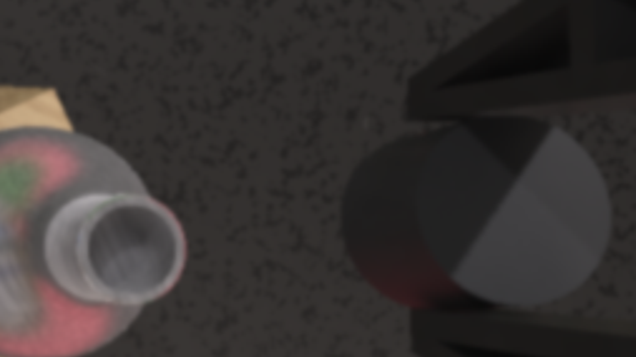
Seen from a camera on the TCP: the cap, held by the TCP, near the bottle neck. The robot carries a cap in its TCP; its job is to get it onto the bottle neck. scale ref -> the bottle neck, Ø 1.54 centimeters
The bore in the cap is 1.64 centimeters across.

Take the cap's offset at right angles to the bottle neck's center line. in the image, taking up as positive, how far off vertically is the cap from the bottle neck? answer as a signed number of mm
+4.4 mm

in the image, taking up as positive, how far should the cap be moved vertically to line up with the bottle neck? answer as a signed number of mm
-4.4 mm

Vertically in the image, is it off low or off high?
High

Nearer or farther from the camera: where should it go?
nearer

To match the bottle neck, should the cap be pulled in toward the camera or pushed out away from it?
Pulled in

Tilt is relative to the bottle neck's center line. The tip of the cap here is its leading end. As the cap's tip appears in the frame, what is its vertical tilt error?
Tip tilted down
